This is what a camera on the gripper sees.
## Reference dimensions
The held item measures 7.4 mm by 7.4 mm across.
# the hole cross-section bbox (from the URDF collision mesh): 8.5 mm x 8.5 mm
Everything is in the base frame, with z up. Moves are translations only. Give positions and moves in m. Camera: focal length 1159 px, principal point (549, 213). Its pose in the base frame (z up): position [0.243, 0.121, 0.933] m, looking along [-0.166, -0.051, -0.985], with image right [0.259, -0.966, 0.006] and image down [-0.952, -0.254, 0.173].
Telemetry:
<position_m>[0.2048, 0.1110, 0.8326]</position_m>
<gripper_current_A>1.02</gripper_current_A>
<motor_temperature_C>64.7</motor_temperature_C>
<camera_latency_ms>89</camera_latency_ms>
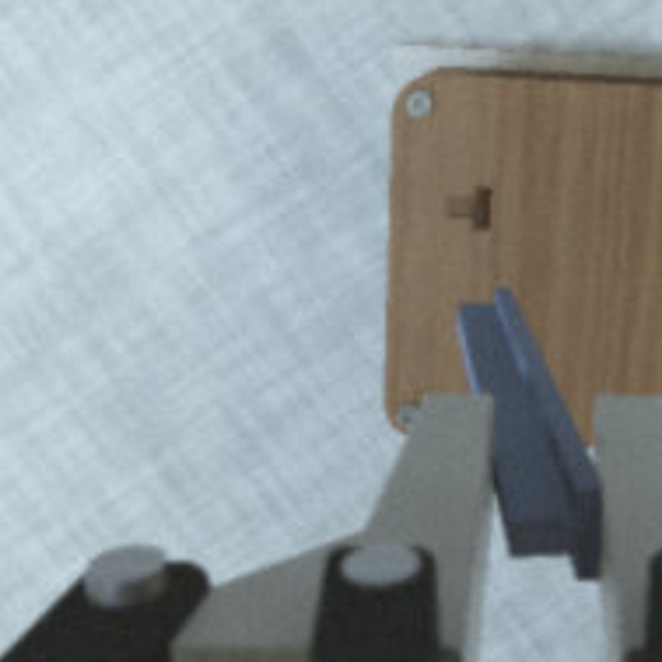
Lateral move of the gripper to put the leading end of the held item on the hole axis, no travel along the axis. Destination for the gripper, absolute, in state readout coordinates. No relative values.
[0.2062, 0.1178, 0.8326]

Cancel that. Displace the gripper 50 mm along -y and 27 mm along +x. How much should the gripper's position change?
[0.0270, -0.0500, 0.0000]
